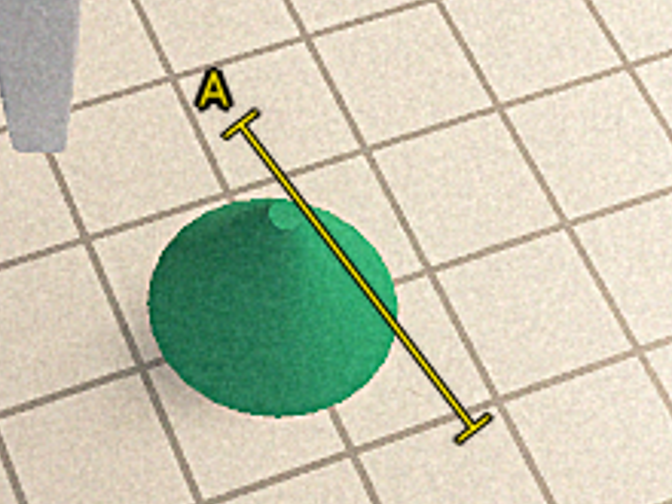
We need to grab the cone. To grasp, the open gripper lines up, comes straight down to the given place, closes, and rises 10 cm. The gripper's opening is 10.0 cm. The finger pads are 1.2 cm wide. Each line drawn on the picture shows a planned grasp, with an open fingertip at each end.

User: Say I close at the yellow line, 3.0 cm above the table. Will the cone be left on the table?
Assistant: Yes
